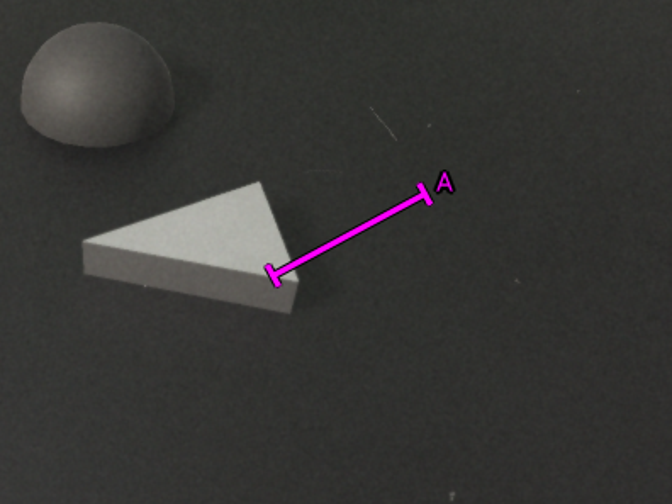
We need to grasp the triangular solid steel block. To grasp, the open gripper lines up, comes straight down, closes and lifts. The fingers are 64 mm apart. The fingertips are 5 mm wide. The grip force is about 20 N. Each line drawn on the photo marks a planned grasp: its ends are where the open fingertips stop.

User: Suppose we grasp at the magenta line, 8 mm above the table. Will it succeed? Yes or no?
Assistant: No
